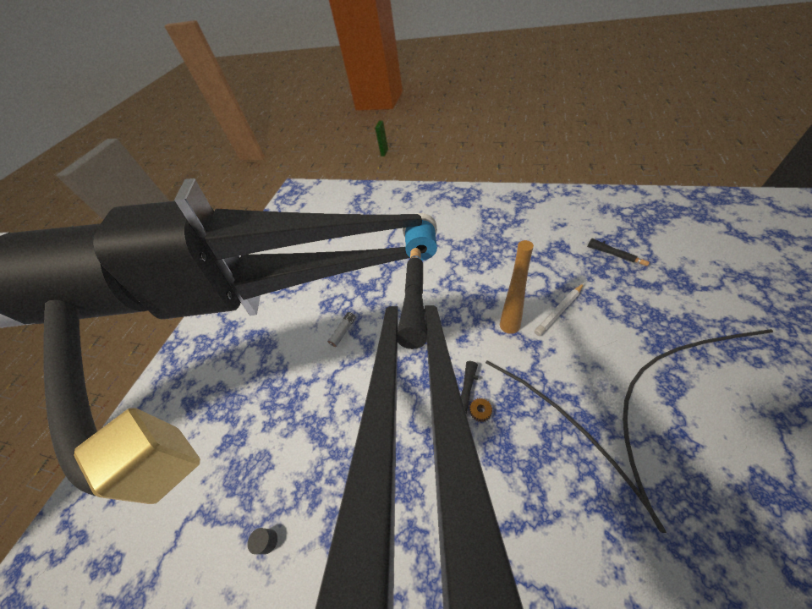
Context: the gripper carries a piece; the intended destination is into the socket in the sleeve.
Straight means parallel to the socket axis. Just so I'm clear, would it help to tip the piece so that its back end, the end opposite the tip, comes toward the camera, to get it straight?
No
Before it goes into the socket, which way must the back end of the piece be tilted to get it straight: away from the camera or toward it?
The back end must be tilted 12° away from the camera.
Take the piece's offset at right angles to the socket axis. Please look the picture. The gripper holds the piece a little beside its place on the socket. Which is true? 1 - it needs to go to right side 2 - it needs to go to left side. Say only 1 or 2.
1
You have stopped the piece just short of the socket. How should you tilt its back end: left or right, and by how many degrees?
Right, 3°
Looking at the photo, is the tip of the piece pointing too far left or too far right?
It's pointing too far right.
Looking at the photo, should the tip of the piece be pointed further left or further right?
It should be pointed further left.
